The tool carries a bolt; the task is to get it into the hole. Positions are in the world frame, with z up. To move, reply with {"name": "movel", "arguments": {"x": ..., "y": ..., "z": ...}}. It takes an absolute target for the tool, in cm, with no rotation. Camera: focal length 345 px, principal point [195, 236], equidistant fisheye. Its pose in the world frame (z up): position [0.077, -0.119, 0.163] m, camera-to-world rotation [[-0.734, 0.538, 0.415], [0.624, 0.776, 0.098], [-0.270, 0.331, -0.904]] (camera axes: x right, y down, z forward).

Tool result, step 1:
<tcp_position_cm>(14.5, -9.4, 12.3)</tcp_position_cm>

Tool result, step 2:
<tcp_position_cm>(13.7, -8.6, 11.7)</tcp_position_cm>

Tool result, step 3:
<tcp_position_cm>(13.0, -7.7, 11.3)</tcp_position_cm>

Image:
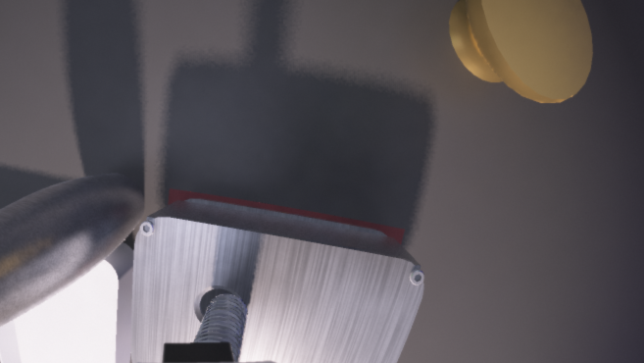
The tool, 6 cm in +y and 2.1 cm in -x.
{"name": "movel", "arguments": {"x": 10.9, "y": -1.7, "z": 11.3}}
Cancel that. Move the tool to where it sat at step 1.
{"name": "movel", "arguments": {"x": 14.5, "y": -9.4, "z": 12.3}}
